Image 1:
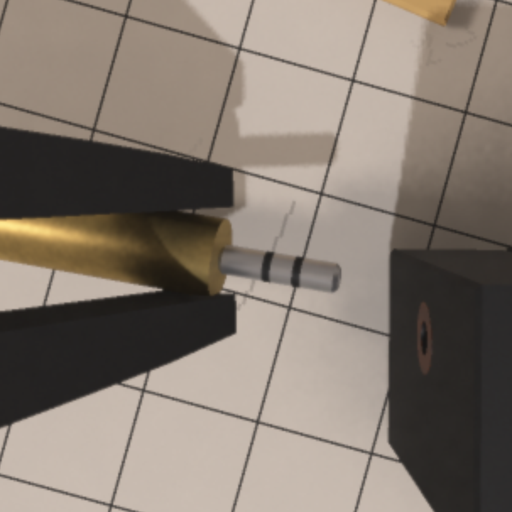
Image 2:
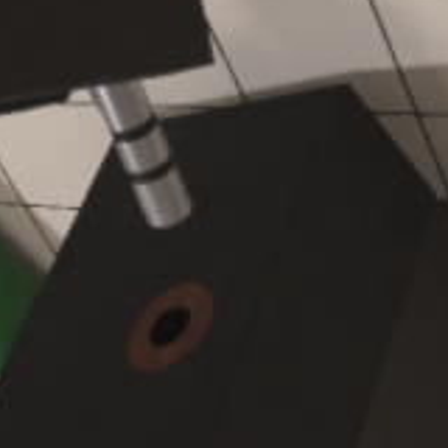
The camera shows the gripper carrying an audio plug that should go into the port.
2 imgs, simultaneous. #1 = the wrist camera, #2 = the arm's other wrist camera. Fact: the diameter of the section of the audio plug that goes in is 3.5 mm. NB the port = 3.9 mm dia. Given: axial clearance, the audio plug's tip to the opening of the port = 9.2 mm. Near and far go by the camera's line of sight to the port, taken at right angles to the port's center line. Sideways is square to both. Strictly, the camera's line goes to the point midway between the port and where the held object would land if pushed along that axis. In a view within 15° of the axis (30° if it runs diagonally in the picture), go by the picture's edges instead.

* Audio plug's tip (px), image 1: (339, 279)
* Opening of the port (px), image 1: (424, 338)
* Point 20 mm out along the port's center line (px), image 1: (243, 336)
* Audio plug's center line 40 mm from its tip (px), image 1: (17, 223)
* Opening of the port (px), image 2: (169, 326)
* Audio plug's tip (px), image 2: (172, 218)
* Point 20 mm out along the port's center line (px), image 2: (13, 157)
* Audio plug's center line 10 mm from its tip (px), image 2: (124, 102)
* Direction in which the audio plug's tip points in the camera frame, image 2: [0.35, 0.89, 0.29]
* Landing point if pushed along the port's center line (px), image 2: (241, 295)
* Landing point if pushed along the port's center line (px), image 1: (421, 279)
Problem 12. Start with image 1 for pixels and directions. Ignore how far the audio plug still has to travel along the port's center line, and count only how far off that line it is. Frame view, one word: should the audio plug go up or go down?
down
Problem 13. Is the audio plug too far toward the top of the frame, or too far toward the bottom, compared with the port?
Too far toward the top
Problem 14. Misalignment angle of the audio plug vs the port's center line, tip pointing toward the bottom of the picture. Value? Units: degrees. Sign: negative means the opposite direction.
+9.5
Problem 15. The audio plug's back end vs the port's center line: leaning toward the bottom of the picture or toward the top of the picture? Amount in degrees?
Up, 9.5°
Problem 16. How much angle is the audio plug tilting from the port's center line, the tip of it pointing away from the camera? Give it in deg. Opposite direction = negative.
-14.5
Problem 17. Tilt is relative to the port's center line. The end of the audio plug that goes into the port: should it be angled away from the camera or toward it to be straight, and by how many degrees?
Away from the camera, 14.5°
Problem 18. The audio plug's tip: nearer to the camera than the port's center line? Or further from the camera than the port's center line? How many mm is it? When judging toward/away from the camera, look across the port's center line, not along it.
Further, 1.5 mm
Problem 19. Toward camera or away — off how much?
1.5 mm away from the camera.
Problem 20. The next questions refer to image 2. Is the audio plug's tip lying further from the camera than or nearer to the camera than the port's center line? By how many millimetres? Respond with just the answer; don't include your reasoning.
Nearer, 3.6 mm
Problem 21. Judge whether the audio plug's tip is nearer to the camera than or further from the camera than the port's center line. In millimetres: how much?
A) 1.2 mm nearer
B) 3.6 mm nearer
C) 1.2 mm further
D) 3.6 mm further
B
